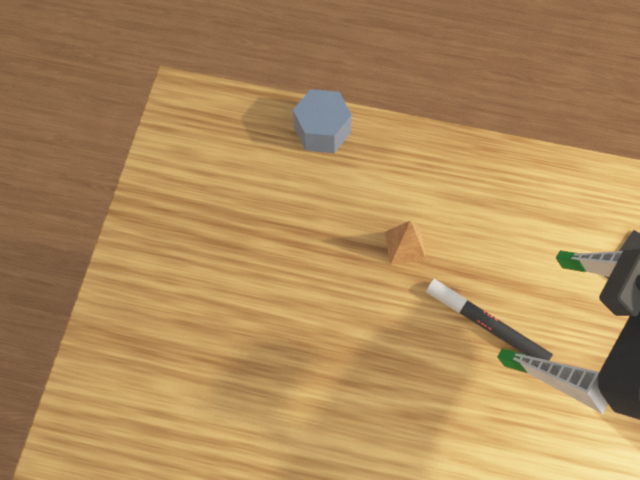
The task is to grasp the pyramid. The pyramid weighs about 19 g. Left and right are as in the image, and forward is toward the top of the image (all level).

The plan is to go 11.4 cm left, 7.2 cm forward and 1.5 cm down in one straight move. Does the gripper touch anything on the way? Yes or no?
No
